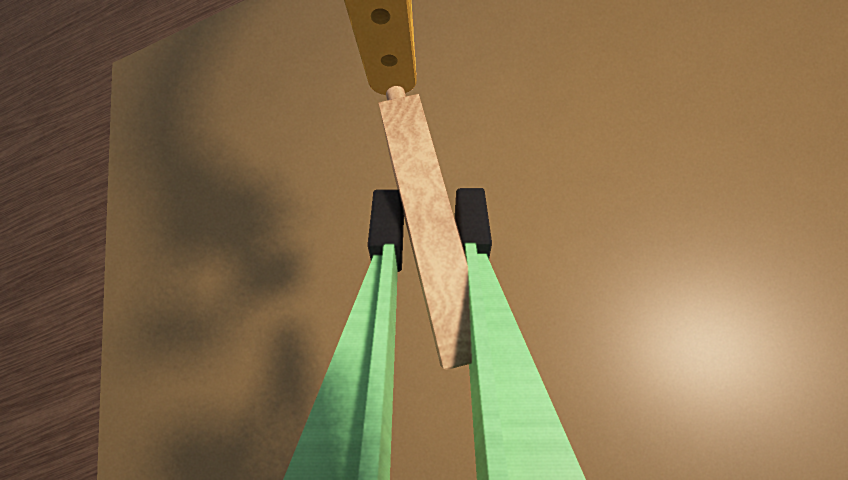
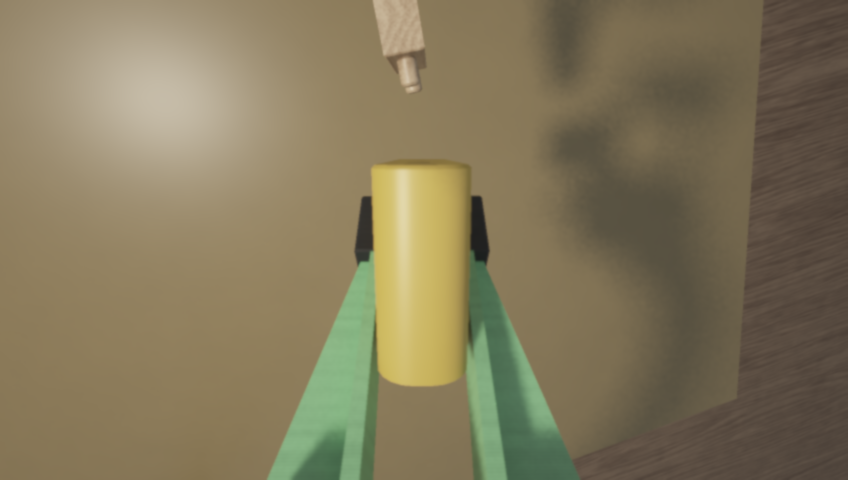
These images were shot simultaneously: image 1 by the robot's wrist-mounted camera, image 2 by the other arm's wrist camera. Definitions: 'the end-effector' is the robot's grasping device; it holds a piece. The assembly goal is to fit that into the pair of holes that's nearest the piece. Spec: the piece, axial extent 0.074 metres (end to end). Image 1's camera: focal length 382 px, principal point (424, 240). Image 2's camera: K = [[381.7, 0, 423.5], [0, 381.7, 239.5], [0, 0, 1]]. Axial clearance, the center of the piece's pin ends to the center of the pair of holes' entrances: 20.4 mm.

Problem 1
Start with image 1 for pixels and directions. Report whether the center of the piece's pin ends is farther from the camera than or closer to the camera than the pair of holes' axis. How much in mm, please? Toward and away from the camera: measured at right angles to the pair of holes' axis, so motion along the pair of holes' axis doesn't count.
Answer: Farther, 5 mm

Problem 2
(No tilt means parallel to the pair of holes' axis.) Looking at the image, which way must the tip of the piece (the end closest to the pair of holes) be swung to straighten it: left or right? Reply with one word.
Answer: right

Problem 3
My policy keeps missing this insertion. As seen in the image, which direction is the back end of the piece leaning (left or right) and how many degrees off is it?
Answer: Right, 10.0 degrees

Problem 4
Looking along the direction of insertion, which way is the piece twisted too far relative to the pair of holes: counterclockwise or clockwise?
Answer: clockwise

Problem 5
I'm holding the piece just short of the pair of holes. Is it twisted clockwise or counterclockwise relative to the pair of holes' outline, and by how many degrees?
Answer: Clockwise, 2.2 degrees.

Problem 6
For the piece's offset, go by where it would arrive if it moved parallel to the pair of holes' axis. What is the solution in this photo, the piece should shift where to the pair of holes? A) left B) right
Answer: A

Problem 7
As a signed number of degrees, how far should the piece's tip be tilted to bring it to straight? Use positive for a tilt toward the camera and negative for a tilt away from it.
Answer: +3.7°

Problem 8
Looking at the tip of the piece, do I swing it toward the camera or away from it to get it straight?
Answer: Toward

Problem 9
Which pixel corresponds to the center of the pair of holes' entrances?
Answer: (385, 40)

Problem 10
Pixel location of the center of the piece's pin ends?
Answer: (397, 110)

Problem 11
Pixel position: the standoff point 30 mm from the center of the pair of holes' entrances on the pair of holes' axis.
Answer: (389, 130)

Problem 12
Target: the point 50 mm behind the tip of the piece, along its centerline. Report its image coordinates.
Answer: (438, 269)

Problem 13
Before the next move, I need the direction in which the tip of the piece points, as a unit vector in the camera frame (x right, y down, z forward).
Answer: [-0.24, -0.93, 0.29]

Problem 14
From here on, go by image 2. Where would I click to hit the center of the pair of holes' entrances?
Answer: (420, 159)

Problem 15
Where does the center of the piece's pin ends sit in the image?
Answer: (413, 89)

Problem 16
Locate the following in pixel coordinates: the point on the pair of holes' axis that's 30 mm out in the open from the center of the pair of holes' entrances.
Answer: (419, 49)

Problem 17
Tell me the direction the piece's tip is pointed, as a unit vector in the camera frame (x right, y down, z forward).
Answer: [0.18, 0.95, 0.26]

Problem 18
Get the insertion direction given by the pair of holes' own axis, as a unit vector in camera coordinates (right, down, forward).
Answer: [0.00, 0.98, 0.22]

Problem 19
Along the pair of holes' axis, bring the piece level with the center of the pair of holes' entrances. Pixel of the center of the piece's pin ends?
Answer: (413, 159)

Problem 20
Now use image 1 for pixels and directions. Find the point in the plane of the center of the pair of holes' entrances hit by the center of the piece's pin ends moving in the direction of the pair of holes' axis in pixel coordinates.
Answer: (394, 52)

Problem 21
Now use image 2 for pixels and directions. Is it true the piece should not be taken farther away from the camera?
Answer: Yes

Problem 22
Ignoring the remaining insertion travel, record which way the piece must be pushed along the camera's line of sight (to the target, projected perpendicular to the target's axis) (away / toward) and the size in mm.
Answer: Toward, 6 mm

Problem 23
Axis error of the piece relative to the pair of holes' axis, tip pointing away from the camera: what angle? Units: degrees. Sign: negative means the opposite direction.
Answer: 2.6

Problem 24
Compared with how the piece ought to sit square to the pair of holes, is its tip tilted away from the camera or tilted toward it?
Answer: Away from the camera
